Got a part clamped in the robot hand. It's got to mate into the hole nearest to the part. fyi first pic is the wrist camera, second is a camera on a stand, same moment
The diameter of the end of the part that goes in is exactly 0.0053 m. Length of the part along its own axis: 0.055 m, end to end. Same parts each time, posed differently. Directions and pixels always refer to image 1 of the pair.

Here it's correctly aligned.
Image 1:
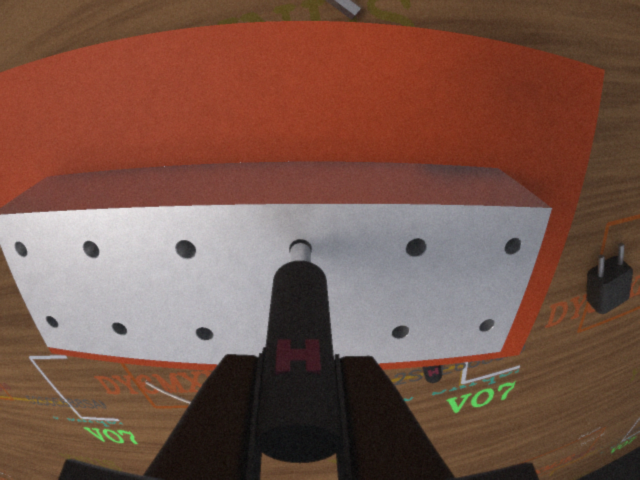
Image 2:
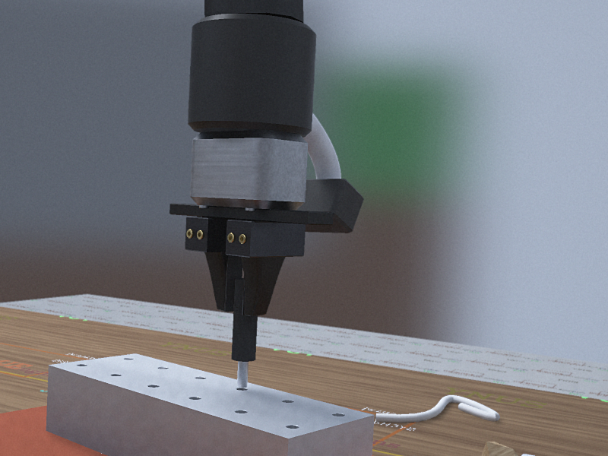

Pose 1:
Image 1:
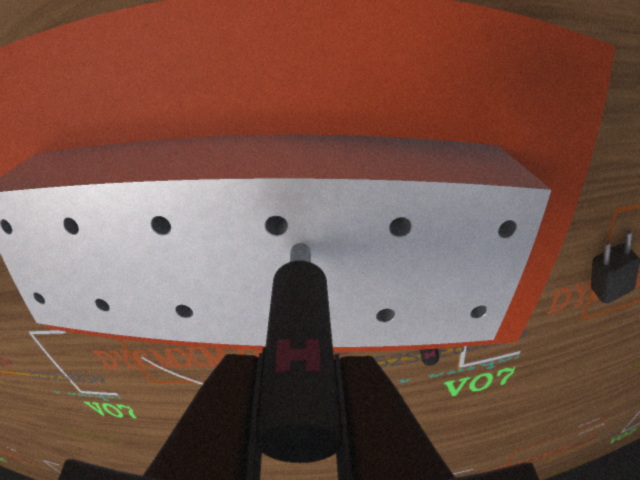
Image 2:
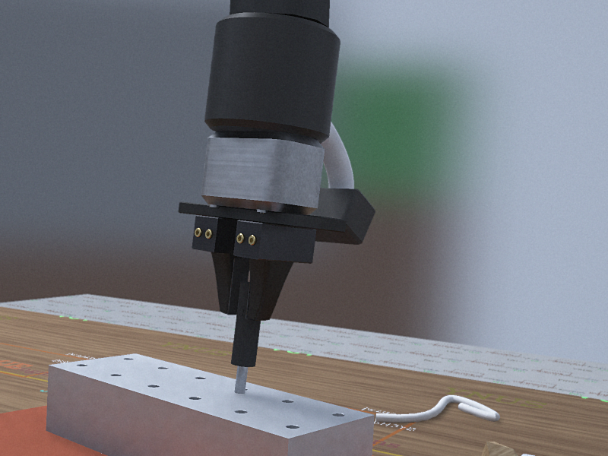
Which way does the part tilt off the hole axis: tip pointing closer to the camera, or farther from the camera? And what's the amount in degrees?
Farther, 4°
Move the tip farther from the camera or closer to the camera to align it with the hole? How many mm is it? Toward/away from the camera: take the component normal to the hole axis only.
Closer, 6.6 mm

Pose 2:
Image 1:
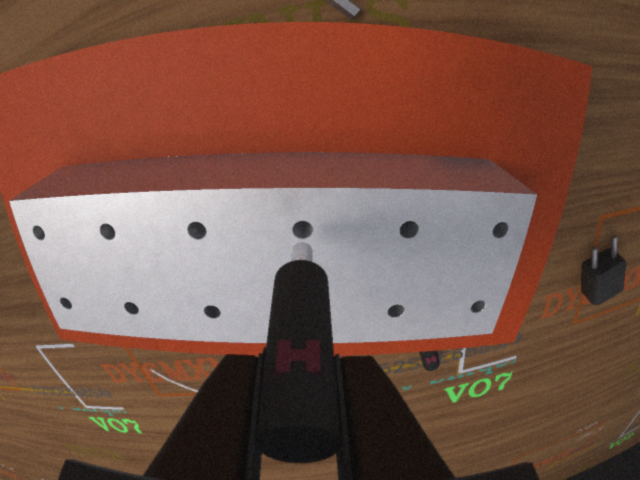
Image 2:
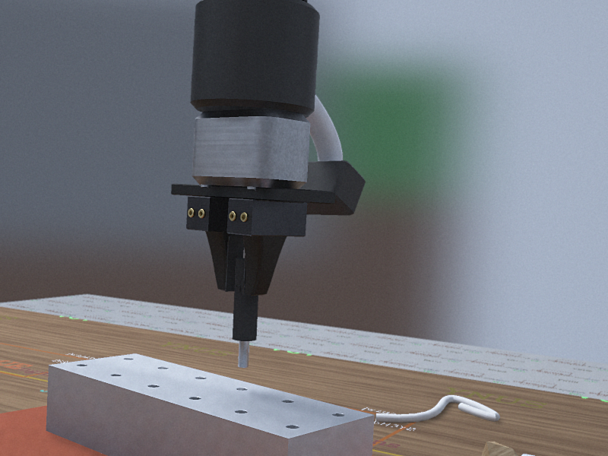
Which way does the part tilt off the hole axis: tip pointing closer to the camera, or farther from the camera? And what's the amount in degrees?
0°
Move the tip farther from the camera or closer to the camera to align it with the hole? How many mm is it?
Farther, 0.1 mm

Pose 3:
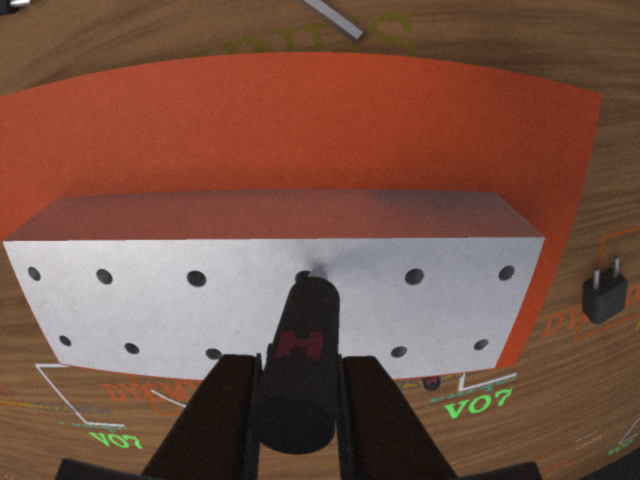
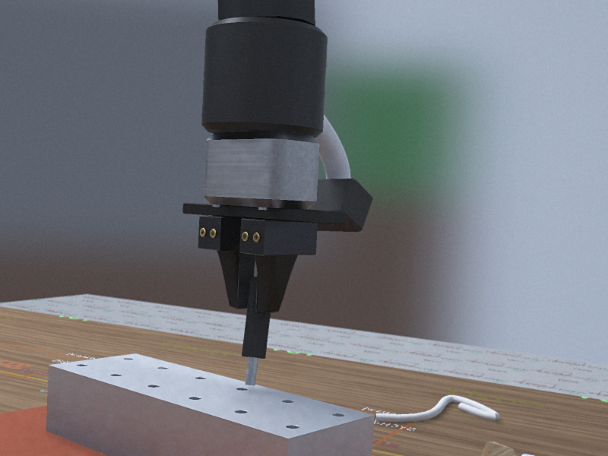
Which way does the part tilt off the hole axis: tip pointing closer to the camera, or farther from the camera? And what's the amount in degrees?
Farther, 12°
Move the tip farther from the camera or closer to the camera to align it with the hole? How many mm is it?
Farther, 2.2 mm

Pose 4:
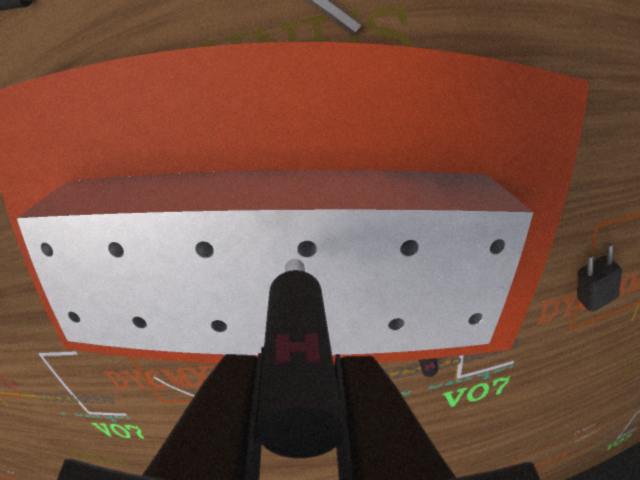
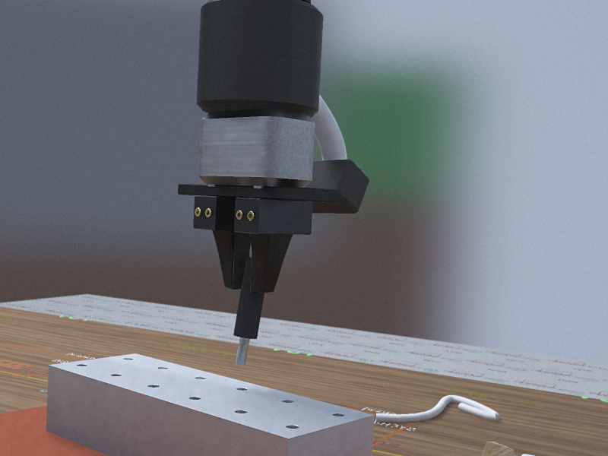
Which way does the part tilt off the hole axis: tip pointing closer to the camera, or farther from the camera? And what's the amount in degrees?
Farther, 8°
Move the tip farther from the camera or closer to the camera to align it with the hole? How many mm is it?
Farther, 1.4 mm

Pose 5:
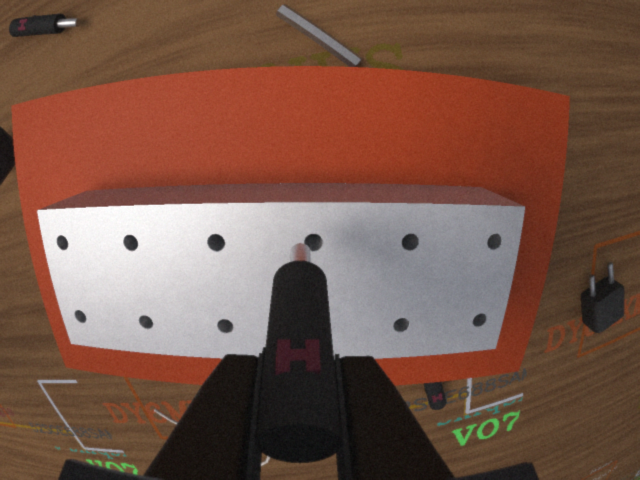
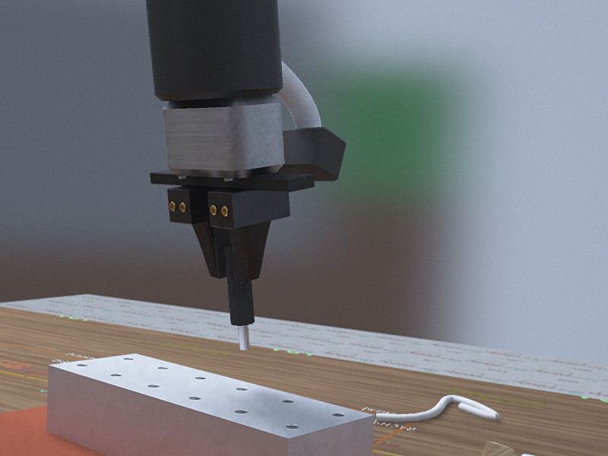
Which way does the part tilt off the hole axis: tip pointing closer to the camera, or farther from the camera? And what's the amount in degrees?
Closer, 11°
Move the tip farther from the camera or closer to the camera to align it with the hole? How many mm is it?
Farther, 4.2 mm
